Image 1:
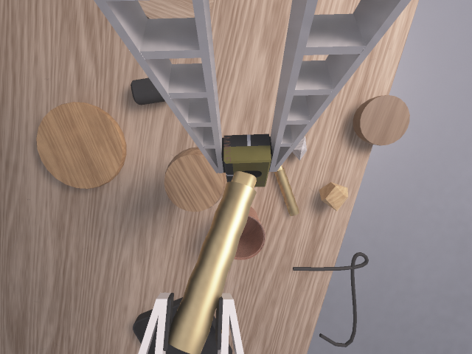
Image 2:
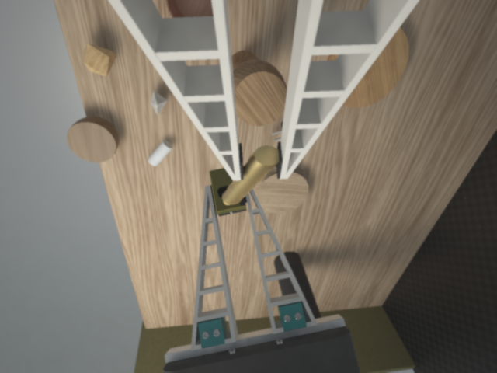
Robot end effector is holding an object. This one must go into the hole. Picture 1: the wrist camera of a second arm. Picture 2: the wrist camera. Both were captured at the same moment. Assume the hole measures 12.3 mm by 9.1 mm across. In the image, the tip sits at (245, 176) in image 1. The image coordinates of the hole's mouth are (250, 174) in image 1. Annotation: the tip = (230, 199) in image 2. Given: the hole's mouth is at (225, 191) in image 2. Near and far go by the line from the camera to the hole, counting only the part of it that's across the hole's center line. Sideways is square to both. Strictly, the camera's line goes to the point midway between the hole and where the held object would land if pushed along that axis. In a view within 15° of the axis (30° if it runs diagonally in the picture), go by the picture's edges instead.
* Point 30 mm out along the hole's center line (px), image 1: (252, 228)
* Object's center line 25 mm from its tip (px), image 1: (229, 221)
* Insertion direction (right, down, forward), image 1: [-0.02, -0.92, 0.40]
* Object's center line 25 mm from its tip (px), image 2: (239, 189)
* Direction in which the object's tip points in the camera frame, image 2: [-0.30, 0.33, 0.89]
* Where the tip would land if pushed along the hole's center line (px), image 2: (230, 200)
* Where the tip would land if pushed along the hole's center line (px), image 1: (245, 168)

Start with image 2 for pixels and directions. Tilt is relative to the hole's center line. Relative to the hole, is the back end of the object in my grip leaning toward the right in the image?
Yes

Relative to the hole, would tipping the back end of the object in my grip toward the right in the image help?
No

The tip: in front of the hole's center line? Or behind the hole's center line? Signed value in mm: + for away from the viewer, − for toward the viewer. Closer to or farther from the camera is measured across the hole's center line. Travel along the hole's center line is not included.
-8.7

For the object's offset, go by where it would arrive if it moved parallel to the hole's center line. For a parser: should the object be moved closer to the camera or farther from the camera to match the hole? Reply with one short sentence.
It should be moved farther from the camera.

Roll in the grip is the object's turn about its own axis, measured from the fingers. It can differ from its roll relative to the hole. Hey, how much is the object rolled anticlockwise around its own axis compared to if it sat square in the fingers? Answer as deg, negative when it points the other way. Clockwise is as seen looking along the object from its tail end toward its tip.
14
